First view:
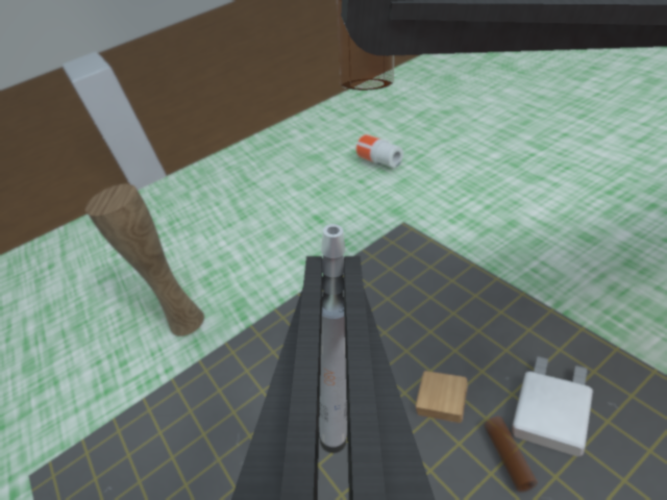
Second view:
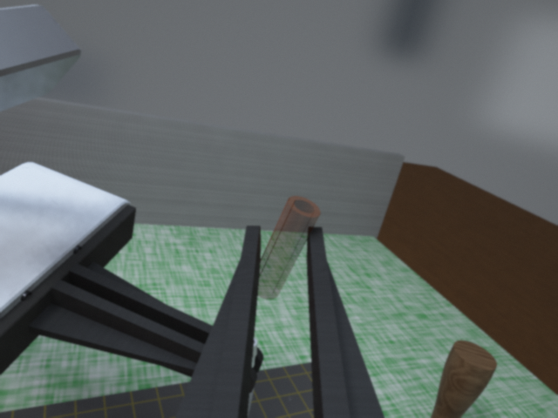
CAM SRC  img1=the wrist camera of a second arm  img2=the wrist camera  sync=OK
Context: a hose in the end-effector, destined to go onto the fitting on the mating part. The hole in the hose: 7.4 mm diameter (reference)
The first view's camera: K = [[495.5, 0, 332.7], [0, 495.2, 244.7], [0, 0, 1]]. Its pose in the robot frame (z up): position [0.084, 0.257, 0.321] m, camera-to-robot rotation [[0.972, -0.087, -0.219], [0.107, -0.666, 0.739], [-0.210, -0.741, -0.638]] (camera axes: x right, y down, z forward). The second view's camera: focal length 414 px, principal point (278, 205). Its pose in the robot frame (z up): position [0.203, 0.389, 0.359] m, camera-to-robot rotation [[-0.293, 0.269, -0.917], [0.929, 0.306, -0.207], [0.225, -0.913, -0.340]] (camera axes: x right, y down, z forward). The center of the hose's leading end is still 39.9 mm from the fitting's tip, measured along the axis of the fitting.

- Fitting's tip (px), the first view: (333, 230)
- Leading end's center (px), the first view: (367, 84)
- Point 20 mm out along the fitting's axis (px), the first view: (333, 167)
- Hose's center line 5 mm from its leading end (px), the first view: (366, 60)
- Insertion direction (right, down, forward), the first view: [0.00, 0.74, 0.67]
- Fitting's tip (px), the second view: (251, 341)
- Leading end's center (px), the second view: (264, 288)
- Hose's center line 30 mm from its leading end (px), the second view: (294, 226)
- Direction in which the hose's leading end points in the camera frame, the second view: [-0.35, 0.79, 0.49]
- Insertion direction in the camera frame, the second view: [-0.16, 0.84, 0.53]
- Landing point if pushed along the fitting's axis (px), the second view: (251, 356)
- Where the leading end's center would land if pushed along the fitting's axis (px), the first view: (360, 224)

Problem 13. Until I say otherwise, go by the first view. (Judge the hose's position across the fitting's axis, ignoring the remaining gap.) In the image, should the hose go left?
Yes

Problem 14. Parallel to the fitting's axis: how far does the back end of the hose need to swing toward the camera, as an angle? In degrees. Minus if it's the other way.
+11

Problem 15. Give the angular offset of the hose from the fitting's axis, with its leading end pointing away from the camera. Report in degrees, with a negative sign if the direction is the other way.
-11

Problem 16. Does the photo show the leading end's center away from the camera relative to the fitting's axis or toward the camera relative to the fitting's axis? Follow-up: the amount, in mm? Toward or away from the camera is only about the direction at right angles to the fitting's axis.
Away, 3 mm

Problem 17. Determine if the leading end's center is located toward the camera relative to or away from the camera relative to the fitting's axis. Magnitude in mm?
Away, 3 mm

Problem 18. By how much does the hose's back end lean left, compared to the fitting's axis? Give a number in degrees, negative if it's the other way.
+3

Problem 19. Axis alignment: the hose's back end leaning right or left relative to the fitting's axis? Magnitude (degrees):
Left, 3°

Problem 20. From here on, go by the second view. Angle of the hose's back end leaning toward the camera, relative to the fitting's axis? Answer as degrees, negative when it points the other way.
-1
